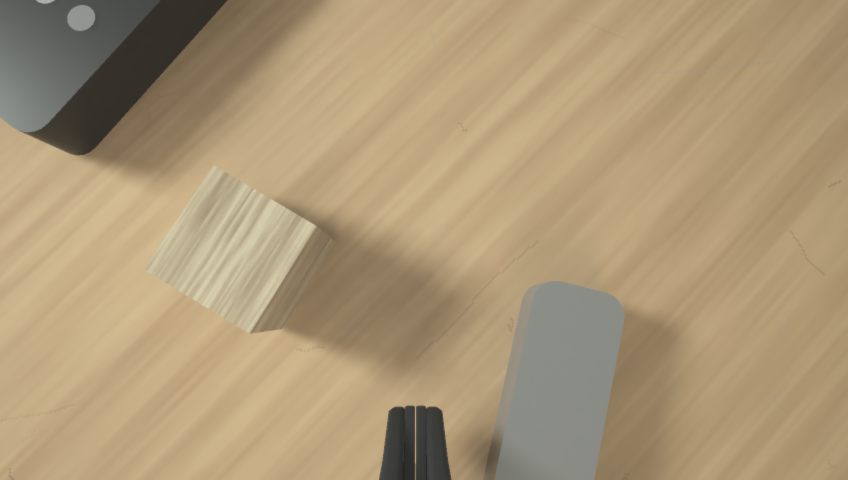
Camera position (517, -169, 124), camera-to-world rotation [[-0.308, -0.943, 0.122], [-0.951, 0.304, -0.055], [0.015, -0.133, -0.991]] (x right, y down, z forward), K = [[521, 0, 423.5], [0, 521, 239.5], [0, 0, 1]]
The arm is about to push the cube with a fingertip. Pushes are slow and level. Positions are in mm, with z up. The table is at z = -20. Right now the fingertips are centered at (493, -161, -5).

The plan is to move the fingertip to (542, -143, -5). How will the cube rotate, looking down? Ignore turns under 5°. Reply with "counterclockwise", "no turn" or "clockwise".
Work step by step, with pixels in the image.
The push goes from (415, 415) to (288, 247).
In the image, it goes mostly up.
The center of mass is at (250, 254).
The push's line passes right of the center of mass.
Pushing up, right of the center of mass, turns it counterclockwise.
Answer: counterclockwise
